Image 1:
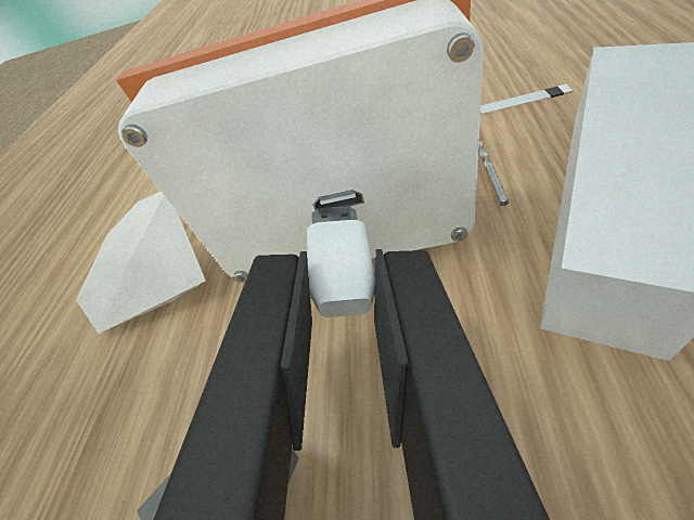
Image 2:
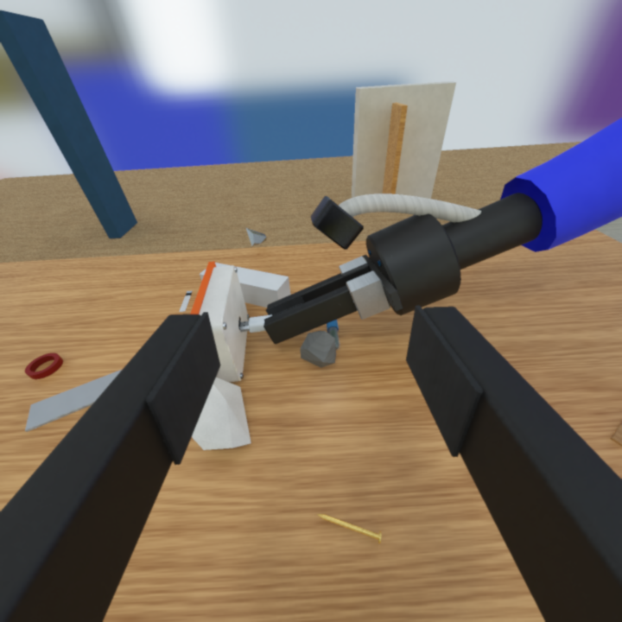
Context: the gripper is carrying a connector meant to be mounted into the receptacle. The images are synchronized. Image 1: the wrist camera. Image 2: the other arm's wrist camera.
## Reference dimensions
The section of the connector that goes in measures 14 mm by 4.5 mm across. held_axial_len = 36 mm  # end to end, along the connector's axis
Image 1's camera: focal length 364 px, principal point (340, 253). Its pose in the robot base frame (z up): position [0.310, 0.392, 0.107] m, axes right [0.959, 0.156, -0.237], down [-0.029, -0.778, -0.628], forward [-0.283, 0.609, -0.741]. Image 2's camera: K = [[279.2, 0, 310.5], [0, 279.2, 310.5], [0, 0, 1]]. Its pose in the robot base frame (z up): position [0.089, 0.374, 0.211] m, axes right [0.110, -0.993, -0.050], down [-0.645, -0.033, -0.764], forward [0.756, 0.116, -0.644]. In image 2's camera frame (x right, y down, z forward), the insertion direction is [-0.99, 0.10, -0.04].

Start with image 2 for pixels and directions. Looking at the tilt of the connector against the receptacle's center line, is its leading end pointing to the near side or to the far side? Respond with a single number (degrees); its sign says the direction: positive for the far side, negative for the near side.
-2

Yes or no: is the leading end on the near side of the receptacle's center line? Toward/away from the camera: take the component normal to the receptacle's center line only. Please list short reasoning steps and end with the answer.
Image 2: leading end at (240, 326), receptacle at (239, 322)
Image 1: leading end at (333, 211), receptacle at (337, 200)
Let g be the gap along the axis, d the offset away from image 2's camera, and s the offset downward in image 2
s ≈ 4.3 mm
In image 2 it looks 0.6 mm out along the axis: 0.98 g + 0.21 d = 0.6
In image 1 it looks -1.6 mm across the axis (right is positive): 0.86 d - 0.5 s = -1.6
Solving: g = 0.5 mm, d = 0.6 mm
Answer: No

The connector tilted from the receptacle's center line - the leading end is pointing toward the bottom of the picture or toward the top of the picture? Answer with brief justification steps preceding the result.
Leading end at (240, 326)
20 mm back along its center line: (261, 323)
If it were straight, that would be at (261, 324)
The difference has a component of 0.6 px toward the top of the picture
At about 1.03 px/mm, that's 0.6 / 1.03 = 0.6 mm
Its back end leans asin(0.6 / 20) = 2° that way, so its leading end points toward the bottom of the picture
Answer: Down

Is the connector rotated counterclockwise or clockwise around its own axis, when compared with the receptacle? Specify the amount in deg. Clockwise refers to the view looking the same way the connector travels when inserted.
13° clockwise

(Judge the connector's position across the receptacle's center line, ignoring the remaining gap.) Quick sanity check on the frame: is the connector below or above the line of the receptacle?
Below
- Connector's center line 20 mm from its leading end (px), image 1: (339, 259)
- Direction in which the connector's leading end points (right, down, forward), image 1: [-0.09, -0.75, 0.66]
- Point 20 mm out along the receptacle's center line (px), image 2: (260, 319)
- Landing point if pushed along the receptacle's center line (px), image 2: (240, 326)
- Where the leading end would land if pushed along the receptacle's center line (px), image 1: (333, 210)

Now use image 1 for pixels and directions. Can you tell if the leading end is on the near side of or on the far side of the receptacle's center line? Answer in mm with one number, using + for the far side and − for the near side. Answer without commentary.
+4.1
